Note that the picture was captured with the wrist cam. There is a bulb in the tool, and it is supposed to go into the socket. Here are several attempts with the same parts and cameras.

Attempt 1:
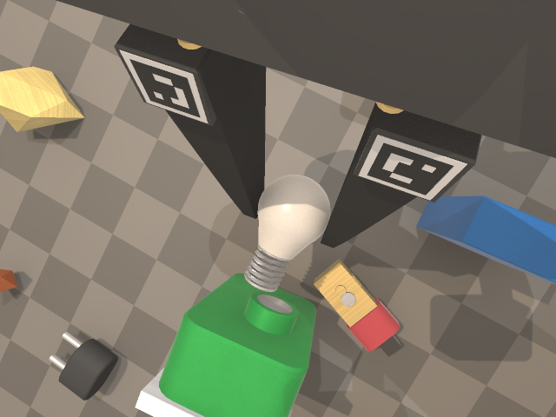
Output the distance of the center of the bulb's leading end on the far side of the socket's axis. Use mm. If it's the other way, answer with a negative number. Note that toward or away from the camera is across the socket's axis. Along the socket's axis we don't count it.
-2.5
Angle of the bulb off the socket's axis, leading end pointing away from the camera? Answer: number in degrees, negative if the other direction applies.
5
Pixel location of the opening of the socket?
(274, 303)
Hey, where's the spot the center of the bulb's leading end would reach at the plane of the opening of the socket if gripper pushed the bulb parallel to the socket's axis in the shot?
(254, 297)

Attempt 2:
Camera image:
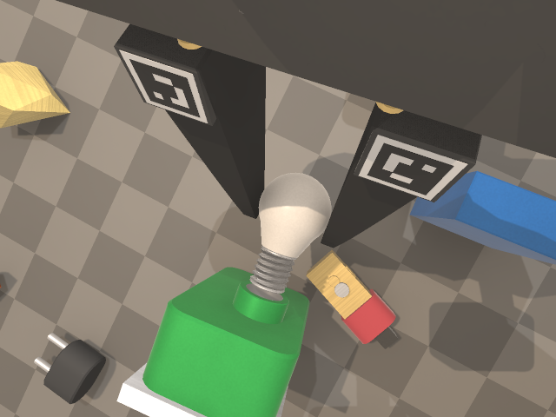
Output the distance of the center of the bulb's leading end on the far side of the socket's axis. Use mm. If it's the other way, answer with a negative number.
0.0
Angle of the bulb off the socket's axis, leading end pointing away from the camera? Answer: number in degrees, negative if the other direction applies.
0
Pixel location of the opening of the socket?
(264, 292)
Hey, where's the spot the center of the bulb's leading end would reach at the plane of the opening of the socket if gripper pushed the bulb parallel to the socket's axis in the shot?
(264, 292)

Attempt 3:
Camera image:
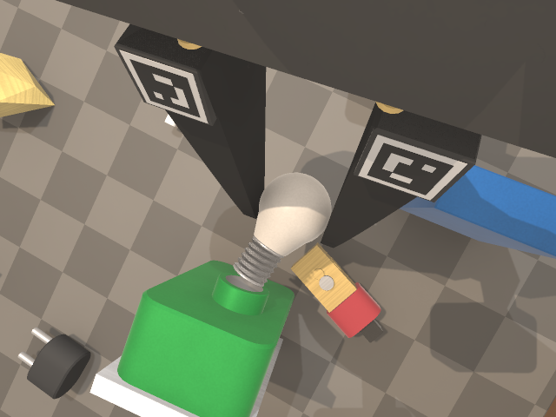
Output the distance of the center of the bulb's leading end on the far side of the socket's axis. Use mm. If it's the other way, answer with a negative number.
2.1
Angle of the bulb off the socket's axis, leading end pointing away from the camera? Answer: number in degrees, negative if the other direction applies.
0
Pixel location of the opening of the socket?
(244, 283)
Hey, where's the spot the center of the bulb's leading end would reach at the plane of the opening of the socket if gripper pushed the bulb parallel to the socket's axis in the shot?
(245, 282)

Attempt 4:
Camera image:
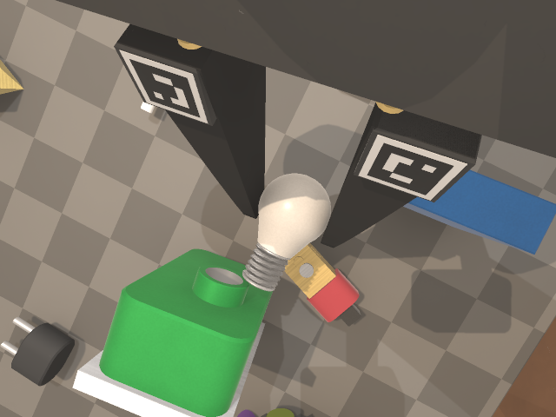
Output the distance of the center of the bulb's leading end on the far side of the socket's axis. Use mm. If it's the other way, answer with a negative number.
1.4
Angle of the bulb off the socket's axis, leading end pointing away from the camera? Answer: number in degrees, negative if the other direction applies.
0
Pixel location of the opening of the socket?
(224, 275)
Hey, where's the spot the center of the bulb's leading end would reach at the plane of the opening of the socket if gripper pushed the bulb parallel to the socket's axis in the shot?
(256, 285)
